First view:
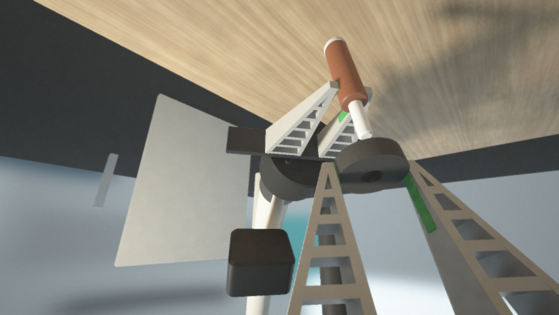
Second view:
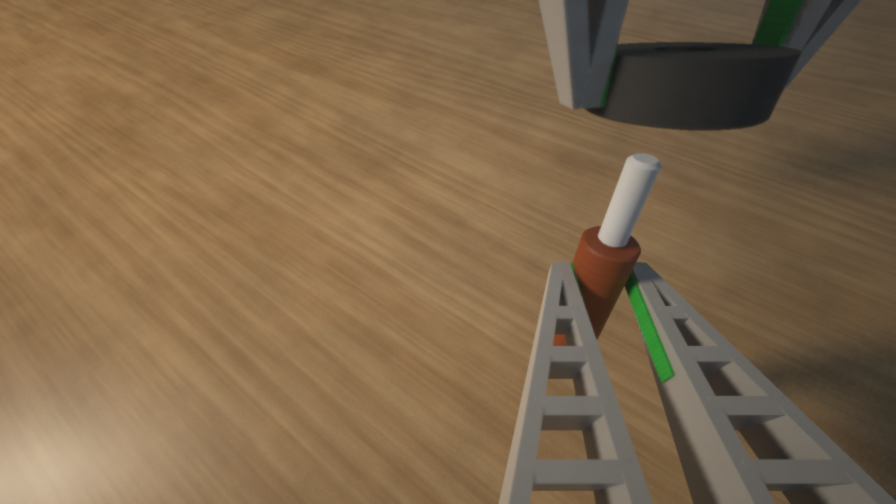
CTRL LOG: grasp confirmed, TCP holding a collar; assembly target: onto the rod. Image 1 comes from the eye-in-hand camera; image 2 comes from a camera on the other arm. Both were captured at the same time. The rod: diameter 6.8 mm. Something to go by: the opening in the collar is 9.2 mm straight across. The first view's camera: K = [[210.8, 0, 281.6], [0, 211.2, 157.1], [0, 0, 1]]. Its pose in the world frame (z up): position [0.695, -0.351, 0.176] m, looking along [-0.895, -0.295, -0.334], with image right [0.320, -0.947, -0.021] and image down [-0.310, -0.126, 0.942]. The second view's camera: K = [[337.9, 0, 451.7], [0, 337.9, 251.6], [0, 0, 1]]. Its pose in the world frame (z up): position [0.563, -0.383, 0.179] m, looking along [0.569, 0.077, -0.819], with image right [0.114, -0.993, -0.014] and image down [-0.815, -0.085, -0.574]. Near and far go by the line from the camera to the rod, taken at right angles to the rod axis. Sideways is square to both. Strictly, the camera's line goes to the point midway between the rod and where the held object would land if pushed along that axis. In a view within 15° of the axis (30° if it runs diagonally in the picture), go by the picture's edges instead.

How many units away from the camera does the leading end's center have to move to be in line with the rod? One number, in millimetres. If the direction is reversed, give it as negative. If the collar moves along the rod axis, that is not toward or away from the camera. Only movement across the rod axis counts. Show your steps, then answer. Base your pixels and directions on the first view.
The first view: leading end at (365, 159), rod at (366, 136)
The second view: leading end at (665, 107), rod at (645, 158)
Let g be the gap along the axis, d the offset away from the first view's camera, and s the offset to the right in the first view
s ≈ -3.3 mm
In the first view it looks 9.6 mm out along the axis: 0.83 g + 0.56 d + 0.01 s = 9.6
In the second view it looks -0.1 mm across the axis (right is positive): 0.95 d + 0.32 s = -0.1
Solving: g = 10.9 mm, d = 1.0 mm
So: -1.0
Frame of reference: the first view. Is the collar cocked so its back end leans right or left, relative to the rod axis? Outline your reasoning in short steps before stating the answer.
Leading end at (365, 159)
10 mm back along its center line: (372, 178)
If it were straight, that would be at (372, 179)
The difference has a component of 0.7 px right
At about 2.57 px/mm, that's 0.7 / 2.57 = 0.3 mm
Its back end leans asin(0.3 / 10) = 2° that way, so its leading end points left
So: Right
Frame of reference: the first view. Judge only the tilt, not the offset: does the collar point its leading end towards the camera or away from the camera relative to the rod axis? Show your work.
If it were straight, the collar would be seen about 62° from end-on
It's seen about 56° from end-on
Its back end leans 62 - 56 = 6° towards the camera, so its leading end points away from the camera
So: Away
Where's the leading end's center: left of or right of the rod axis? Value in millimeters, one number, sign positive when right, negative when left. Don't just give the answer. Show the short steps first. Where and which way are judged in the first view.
Leading end at (365, 159), rod at (366, 136)
Gap along the axis ≈ 10.9 mm
Pushed straight on, it lands at (359, 140)
Its miss has a component of 7.5 px left
Scale that way ≈ 2.29 px/mm
Offset = 7.5 / 2.29 = 3.3 mm
So: -3.3
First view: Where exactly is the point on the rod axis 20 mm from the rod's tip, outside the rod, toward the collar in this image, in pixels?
(379, 174)
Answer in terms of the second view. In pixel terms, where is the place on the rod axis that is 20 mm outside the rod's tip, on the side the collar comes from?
(691, 46)
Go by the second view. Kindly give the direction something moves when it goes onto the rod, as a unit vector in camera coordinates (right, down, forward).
[-0.01, 0.76, 0.65]
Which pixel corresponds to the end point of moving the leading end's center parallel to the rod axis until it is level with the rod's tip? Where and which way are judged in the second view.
(642, 164)
